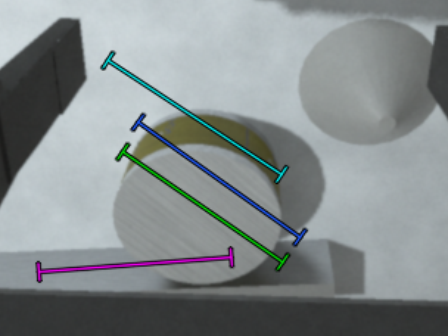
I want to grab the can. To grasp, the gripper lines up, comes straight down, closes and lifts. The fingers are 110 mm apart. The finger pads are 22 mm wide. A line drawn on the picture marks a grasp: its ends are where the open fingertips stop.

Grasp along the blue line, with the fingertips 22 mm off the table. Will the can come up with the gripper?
Yes.
